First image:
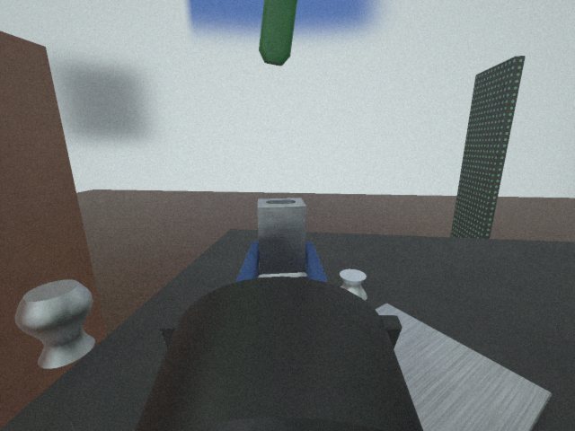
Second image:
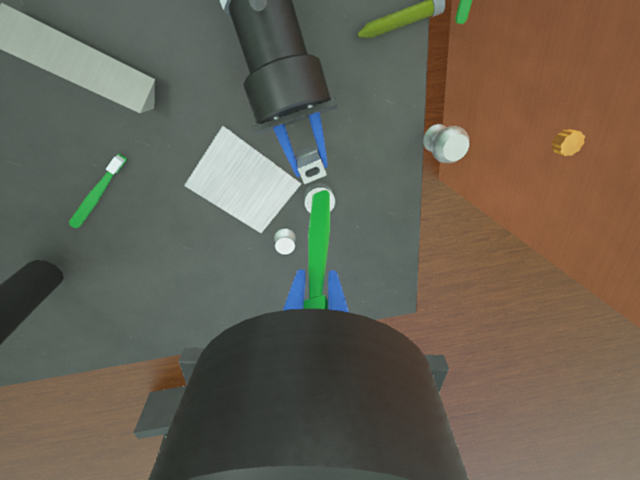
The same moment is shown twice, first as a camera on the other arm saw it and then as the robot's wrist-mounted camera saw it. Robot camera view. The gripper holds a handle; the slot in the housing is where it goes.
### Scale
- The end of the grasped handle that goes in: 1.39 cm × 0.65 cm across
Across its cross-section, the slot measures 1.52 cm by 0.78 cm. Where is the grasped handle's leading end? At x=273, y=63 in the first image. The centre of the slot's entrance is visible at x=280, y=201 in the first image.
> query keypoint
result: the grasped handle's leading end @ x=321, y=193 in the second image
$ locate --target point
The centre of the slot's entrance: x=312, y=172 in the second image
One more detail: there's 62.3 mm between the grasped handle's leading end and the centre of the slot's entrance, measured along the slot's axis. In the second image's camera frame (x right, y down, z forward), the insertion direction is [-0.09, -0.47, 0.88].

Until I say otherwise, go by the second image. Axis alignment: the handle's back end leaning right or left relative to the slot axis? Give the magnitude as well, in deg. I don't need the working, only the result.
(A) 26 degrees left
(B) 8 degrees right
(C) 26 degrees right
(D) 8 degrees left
D
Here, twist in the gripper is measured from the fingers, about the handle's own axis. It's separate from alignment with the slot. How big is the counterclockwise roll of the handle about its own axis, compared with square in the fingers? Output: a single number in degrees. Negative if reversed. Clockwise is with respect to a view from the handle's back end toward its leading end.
23
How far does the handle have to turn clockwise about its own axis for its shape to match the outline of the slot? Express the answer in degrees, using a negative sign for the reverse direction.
0
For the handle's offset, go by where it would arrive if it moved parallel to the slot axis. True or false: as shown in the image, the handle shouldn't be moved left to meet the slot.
False
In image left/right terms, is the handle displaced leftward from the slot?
No
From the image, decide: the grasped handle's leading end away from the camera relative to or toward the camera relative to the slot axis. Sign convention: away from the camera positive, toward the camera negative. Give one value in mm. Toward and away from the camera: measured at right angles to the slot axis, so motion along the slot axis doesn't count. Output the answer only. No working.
-0.2
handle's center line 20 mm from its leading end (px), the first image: x=279, y=11
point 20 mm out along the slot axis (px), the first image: x=280, y=161
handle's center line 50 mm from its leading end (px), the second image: x=319, y=228
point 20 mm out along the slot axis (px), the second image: x=314, y=178
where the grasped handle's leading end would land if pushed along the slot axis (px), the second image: x=314, y=171
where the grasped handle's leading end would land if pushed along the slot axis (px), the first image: x=275, y=201
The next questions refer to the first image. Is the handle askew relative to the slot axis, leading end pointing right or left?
left
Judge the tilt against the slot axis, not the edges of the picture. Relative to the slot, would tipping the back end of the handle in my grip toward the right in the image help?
No
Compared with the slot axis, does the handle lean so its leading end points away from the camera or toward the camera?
toward
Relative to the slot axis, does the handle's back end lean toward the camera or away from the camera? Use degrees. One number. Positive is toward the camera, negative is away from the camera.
-5
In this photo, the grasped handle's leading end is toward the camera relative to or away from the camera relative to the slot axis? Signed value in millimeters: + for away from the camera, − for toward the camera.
0.0
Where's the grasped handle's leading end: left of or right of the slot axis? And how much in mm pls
left, 2.5 mm
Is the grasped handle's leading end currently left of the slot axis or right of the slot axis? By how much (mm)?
left, 2.5 mm
